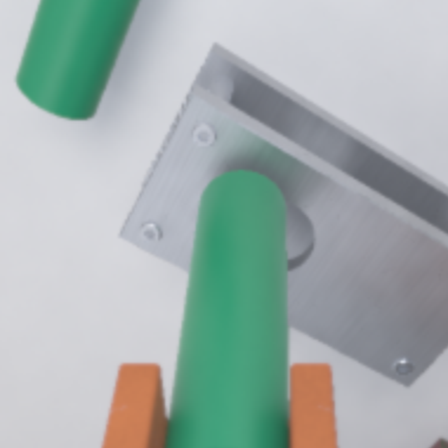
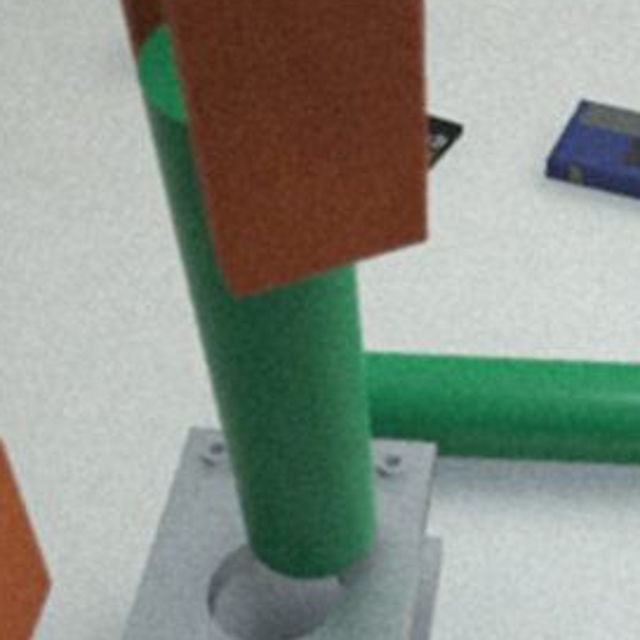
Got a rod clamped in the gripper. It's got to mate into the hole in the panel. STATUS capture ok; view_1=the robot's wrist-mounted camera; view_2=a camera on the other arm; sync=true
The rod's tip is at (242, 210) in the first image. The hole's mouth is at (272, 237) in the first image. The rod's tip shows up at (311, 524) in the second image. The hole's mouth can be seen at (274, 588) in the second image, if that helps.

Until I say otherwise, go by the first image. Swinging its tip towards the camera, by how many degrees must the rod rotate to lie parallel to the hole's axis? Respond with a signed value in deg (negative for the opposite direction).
+1
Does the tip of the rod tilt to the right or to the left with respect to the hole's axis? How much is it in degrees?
5° left
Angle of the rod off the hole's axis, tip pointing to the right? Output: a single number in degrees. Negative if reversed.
-5
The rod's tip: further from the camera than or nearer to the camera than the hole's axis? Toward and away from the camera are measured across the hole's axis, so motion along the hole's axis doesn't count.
Nearer
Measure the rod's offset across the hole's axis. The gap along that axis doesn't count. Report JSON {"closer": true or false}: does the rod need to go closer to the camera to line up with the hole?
{"closer": false}
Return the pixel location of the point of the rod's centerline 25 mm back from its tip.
(238, 280)
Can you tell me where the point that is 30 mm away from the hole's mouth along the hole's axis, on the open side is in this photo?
(256, 322)
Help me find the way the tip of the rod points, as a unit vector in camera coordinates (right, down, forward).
[0.00, -0.67, 0.74]
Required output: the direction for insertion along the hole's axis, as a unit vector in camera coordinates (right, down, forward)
[0.09, -0.67, 0.74]
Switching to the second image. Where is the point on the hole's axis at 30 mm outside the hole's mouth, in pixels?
(238, 442)
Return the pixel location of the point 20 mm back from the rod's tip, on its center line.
(298, 437)
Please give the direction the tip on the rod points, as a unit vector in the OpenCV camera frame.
[-0.06, 0.56, 0.83]
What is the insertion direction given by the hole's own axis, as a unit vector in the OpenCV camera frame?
[-0.02, 0.62, 0.78]
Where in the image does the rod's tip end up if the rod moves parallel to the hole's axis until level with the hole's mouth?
(314, 538)
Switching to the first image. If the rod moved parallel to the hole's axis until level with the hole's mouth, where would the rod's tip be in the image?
(244, 202)
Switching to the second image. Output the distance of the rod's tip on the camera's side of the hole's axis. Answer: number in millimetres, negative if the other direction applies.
-6.9
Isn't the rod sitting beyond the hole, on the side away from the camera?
Yes
